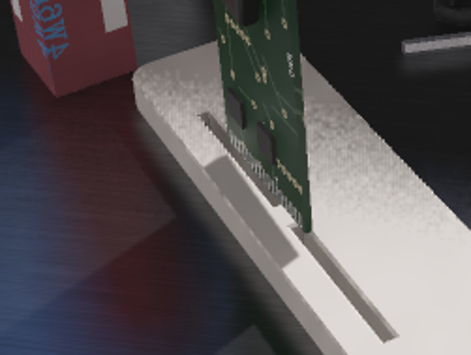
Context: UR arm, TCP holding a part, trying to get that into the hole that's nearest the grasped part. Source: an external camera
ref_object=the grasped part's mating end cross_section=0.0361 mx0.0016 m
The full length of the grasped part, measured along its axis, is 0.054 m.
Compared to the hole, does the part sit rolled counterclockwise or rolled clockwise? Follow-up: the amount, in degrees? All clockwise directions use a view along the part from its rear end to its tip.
1° clockwise

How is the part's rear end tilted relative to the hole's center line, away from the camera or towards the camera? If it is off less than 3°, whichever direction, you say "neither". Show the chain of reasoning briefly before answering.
Tip at [268, 184]
30 mm back along its center line: [257, 57]
If it were straight, that would be at [256, 59]
The difference has a component of 2.6 px away from the camera
At about 2.97 px/mm, that's 2.6 / 2.97 = 0.9 mm
Its rear end leans asin(0.9 / 30) = 2° that way, so its tip points towards the camera
Answer: neither

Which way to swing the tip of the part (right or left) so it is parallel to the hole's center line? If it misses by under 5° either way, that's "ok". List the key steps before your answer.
Tip at [268, 184]
30 mm back along its center line: [257, 57]
If it were straight, that would be at [256, 59]
The difference has a component of 0.8 px right
At about 5.32 px/mm, that's 0.8 / 5.32 = 0.2 mm
Its rear end leans asin(0.2 / 30) = 0° that way
Answer: ok

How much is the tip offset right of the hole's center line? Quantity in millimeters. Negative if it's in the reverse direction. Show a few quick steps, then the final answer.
Tip at [268, 184], hole at [239, 155]
Gap along the axis ≈ 2.9 mm
Pushed straight in, it lands at [269, 195]
Its miss has a component of 26.1 px right
Scale that way ≈ 4.89 px/mm
Offset = 26.1 / 4.89 = 5.3 mm
Answer: +5.3

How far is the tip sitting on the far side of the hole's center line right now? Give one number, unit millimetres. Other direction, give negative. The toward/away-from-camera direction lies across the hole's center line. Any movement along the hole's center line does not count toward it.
-14.4
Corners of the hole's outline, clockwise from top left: [197, 112], [208, 108], [284, 201], [273, 205]
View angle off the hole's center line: 53°
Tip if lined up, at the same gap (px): [238, 144]
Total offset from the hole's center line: 15.4 mm
